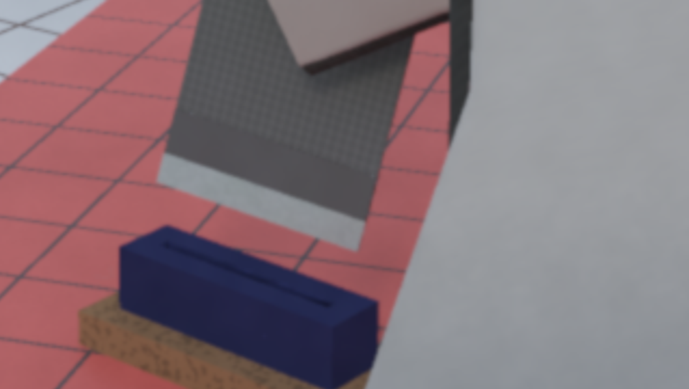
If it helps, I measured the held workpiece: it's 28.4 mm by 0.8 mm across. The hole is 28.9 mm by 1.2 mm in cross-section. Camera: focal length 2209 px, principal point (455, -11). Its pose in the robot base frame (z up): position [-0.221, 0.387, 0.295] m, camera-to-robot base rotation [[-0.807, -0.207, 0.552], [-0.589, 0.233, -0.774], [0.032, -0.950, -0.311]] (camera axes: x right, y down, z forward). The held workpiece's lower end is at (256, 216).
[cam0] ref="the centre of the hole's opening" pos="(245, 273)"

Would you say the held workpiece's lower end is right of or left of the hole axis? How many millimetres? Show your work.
Tip at (256, 216), hole at (245, 273)
Gap along the axis ≈ 11.0 mm
Pushed straight in, it lands at (256, 294)
Its miss has a component of 10.6 px right
Scale that way ≈ 7.7 px/mm
Offset = 10.6 / 7.7 = 1.4 mm
Answer: right, 1.4 mm
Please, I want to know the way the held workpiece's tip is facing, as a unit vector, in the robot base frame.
[0.09, 0.26, -0.96]
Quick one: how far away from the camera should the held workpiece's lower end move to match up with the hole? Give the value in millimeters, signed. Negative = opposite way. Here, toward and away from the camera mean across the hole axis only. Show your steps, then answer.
Tip at (256, 216), hole at (245, 273)
Gap along the axis ≈ 11.0 mm
Pushed straight in, it lands at (256, 294)
Its miss has a component of 21.0 px closer to the camera
Scale that way ≈ 3.36 px/mm
Offset = 21.0 / 3.36 = 6.2 mm
Answer: +6.2
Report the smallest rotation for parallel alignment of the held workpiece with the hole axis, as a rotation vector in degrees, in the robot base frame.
[-15, 5, 0]
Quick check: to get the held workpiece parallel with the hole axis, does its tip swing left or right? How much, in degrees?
right, 14°
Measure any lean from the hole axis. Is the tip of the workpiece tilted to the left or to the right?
The tip is tilted to the left.
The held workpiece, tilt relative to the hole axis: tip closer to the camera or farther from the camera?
closer
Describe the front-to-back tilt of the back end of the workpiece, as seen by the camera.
Leaning away from the camera
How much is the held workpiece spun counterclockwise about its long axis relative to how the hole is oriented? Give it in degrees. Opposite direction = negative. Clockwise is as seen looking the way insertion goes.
+17
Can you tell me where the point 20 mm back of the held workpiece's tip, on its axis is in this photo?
(294, 67)
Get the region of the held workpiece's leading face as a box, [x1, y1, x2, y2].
[159, 182, 355, 250]
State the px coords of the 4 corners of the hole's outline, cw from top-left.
(162, 245), (168, 242), (333, 302), (327, 306)
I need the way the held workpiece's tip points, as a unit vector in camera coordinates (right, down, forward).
[-0.26, 0.96, 0.15]
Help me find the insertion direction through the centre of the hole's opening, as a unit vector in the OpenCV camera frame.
[-0.03, 0.95, 0.31]
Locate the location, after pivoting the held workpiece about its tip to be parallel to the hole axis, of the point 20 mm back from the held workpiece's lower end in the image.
(257, 68)
